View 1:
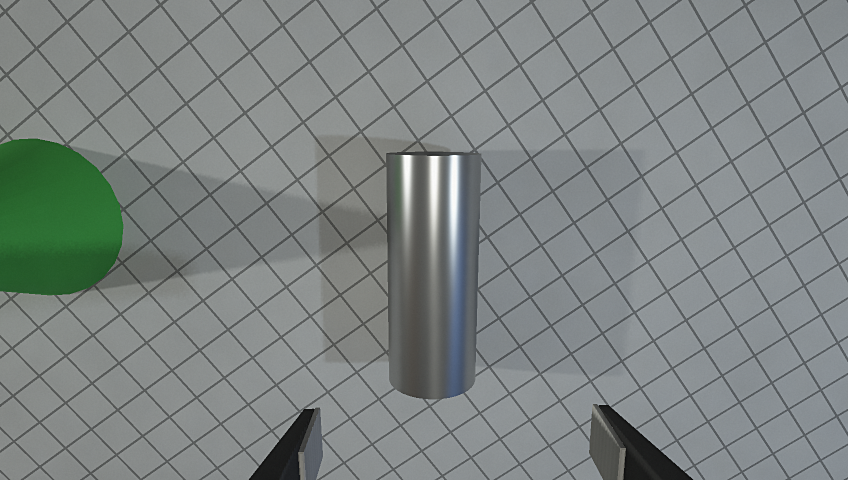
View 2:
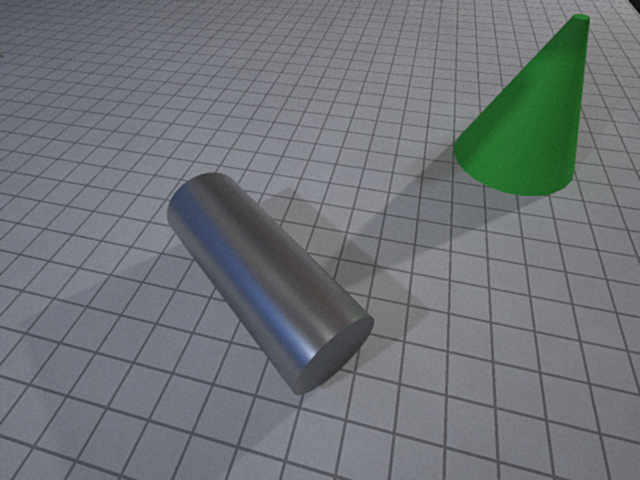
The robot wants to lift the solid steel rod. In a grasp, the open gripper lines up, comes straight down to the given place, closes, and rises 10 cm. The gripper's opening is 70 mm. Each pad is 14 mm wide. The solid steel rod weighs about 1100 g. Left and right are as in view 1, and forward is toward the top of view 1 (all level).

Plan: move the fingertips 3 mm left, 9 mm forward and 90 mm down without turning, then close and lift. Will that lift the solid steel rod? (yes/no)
no
